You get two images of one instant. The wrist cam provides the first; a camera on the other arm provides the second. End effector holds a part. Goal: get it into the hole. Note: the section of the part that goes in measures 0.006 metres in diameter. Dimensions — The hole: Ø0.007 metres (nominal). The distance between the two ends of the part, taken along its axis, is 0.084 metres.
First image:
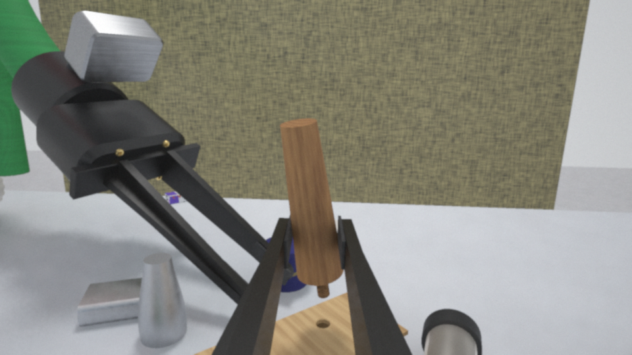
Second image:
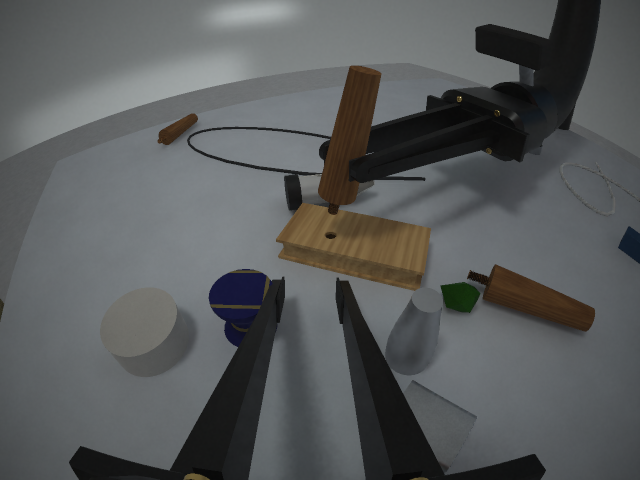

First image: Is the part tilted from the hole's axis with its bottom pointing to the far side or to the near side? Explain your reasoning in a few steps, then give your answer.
Bottom at (323, 294)
50 mm back along its center line: (309, 199)
If it were straight, that would be at (326, 193)
The difference has a component of 4.0 px to the near side
At about 0.66 px/mm, that's 4.0 / 0.66 = 6.1 mm
Its tail end leans asin(6.1 / 50) = 7° that way, so its bottom points to the far side
Final answer: Far side
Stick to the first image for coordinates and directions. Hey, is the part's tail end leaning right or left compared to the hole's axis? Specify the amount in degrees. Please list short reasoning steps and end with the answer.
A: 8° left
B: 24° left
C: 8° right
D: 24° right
Bottom at (323, 294)
50 mm back along its center line: (309, 199)
If it were straight, that would be at (326, 193)
The difference has a component of 16.1 px left
At about 2.29 px/mm, that's 16.1 / 2.29 = 7.0 mm
Its tail end leans asin(7.0 / 50) = 8° that way, so its bottom points right
Final answer: A
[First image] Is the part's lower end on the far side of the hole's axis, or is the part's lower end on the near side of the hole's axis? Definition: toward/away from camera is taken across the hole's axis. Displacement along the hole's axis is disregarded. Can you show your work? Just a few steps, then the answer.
The first image: bottom at (323, 294), hole at (322, 323)
The second image: bottom at (332, 211), hole at (330, 234)
Let g be the gap along the axis, d the offset away from the first image's camera, and s the offset to the right in the first image
s ≈ 0.1 mm
In the first image it looks 12.7 mm out along the axis: 0.82 g + 0.58 d = 12.7
In the second image it looks 13.3 mm out along the axis: 0.78 g - 0.34 d + 0.52 s = 13.3
Solving: g = 16.4 mm, d = -1.3 mm
Final answer: Near side
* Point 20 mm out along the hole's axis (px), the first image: (323, 286)
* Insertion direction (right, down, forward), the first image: [-0.02, 0.97, 0.23]
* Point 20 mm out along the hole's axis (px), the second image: (330, 207)
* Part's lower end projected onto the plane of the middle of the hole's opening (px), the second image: (332, 234)
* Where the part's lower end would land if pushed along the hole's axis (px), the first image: (323, 325)
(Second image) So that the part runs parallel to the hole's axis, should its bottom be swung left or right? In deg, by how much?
10° right
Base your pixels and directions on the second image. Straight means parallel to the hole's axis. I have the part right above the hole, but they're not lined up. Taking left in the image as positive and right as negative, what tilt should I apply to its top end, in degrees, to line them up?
10°
